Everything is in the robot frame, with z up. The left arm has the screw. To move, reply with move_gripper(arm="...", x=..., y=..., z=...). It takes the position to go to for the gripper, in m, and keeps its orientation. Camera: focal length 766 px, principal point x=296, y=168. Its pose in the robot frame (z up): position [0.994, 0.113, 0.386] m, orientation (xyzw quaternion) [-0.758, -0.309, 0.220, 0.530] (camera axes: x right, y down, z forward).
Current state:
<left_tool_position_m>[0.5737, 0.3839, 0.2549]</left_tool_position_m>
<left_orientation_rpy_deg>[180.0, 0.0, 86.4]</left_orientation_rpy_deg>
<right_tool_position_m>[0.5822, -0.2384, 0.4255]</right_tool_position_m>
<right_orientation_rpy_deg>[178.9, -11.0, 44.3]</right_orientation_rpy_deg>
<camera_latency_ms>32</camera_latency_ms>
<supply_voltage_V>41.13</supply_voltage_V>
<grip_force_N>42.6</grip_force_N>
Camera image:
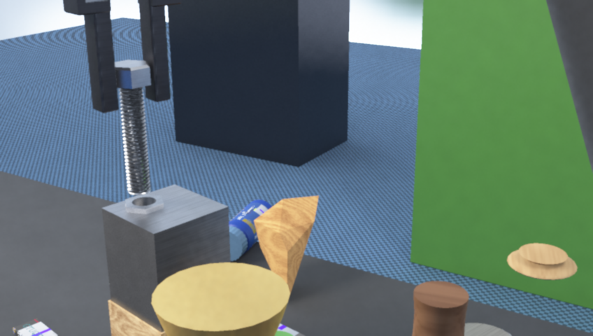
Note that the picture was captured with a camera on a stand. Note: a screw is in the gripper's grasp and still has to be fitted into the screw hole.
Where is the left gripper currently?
[0.5737, 0.3839, 0.2549]
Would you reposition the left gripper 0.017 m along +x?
move_gripper(arm="left", x=0.5907, y=0.3839, z=0.2549)
